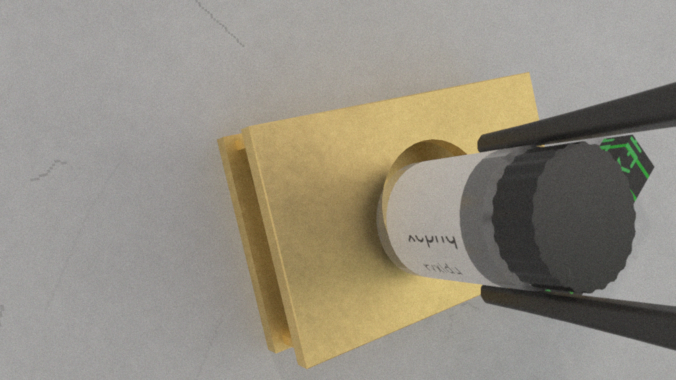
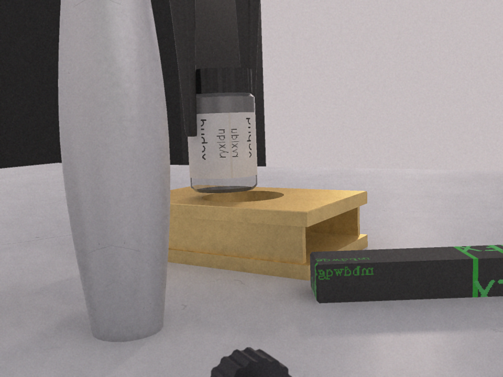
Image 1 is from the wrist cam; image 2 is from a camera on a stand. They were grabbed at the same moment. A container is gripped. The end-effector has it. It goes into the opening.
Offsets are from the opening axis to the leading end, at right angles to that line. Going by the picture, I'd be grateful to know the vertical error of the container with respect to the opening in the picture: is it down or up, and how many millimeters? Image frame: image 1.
Down, 4.4 mm

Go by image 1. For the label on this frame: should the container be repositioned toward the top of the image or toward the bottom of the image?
Top

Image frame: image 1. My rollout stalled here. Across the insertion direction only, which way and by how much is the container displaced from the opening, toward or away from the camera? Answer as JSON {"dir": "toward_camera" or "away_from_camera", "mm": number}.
{"dir": "toward_camera", "mm": 9.3}

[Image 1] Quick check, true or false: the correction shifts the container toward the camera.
False
